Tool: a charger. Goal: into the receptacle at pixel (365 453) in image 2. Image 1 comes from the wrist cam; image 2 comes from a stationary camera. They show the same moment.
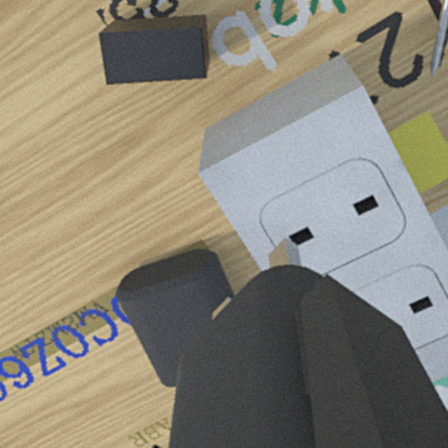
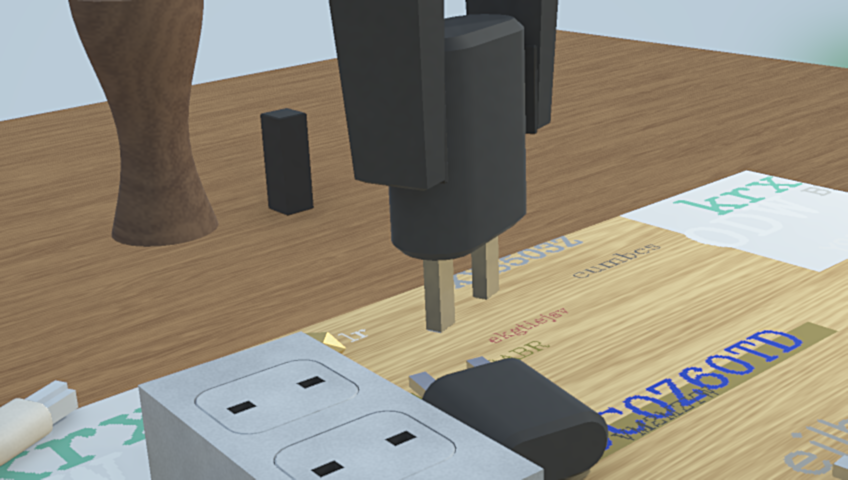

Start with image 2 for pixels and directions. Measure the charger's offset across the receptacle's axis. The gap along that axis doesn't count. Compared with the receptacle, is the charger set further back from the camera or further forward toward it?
Further forward

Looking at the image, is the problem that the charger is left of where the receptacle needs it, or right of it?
It's right of it.

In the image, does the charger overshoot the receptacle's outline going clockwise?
No.

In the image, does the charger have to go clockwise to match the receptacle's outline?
Yes.

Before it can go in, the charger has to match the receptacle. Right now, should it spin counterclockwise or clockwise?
clockwise
